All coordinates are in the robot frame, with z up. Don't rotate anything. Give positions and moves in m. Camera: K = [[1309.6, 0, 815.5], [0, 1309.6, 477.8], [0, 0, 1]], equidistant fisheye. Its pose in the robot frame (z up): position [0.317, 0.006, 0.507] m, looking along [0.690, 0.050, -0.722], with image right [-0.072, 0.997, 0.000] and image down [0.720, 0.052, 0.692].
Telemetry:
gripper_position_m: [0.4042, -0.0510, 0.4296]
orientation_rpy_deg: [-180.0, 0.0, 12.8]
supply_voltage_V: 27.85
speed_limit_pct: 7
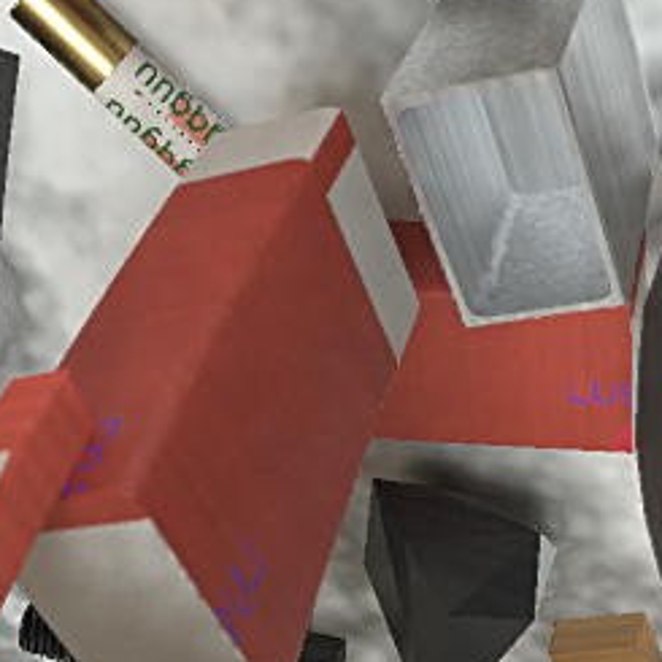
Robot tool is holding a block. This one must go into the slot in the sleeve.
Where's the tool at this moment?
[0.4042, -0.0510, 0.4296]
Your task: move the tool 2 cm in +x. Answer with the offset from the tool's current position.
[0.0200, 0.0000, 0.0000]
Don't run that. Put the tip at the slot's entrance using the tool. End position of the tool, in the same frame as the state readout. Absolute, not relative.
[0.4029, -0.0267, 0.4264]
